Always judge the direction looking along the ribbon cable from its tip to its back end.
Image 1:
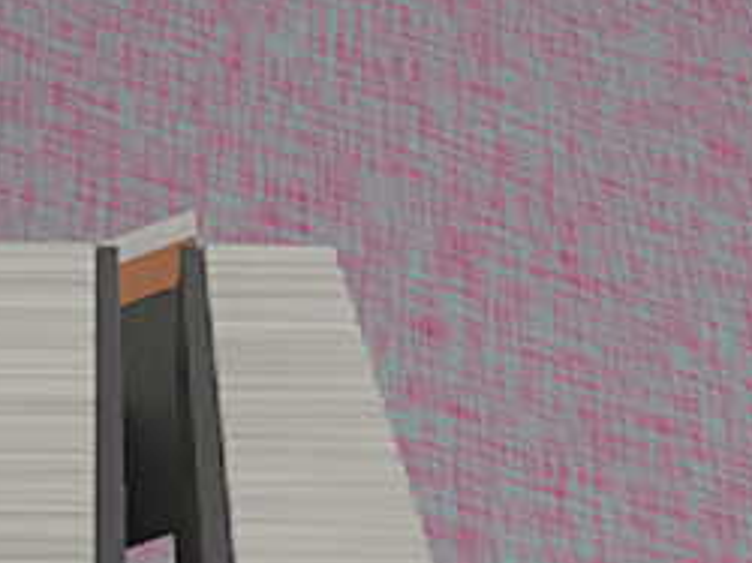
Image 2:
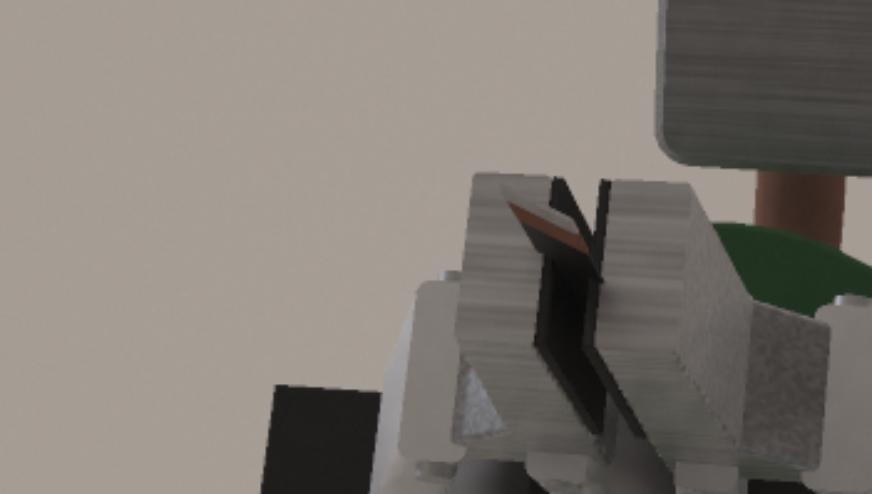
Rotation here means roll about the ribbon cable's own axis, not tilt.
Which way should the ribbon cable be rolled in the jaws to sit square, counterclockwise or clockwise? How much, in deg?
23.3° counterclockwise
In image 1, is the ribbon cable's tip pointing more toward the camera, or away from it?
Away
